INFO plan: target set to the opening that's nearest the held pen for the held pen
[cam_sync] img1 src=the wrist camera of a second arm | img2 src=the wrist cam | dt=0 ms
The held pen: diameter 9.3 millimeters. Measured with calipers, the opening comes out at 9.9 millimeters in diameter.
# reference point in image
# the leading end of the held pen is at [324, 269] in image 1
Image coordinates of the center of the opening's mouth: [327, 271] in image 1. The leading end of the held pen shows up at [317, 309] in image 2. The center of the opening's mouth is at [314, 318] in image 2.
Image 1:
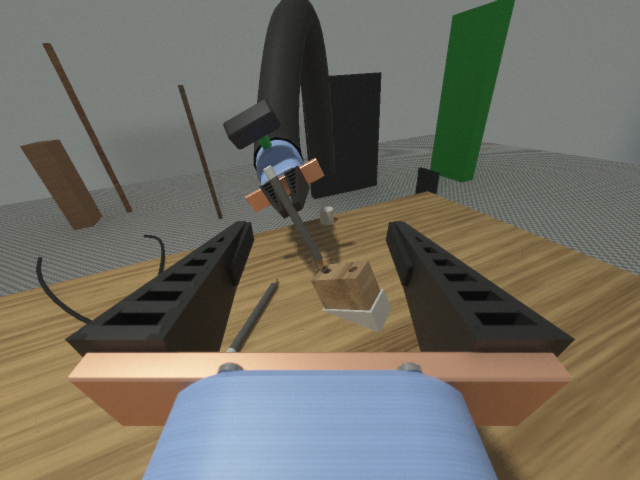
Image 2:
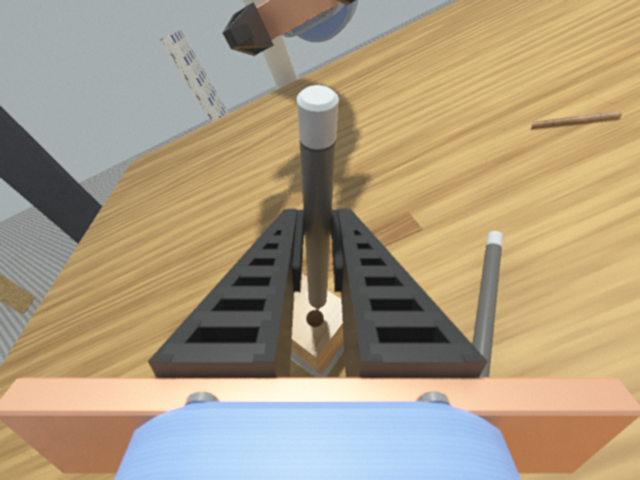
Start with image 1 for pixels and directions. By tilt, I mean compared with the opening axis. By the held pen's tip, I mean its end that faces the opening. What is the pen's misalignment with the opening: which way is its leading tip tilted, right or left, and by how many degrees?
Right, 4 degrees
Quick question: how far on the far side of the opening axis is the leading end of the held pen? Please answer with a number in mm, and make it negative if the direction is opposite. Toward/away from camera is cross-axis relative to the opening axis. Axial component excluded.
-2.4
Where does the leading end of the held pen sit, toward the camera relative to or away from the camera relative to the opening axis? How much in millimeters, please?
2.4 mm toward
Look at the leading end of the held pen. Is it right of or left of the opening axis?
left
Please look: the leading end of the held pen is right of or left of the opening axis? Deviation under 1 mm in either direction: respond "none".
left
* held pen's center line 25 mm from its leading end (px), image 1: [313, 250]
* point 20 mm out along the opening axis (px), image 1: [320, 256]
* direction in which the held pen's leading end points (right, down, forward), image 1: [0.46, 0.84, 0.29]
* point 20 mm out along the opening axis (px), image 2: [311, 303]
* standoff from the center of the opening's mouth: 5.2 mm
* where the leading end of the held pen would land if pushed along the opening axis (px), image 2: [318, 313]
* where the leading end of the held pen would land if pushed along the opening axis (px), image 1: [326, 272]
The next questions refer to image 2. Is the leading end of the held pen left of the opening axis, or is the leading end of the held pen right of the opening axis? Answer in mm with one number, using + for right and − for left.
2.3
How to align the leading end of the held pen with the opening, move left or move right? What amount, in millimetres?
2.3 mm left
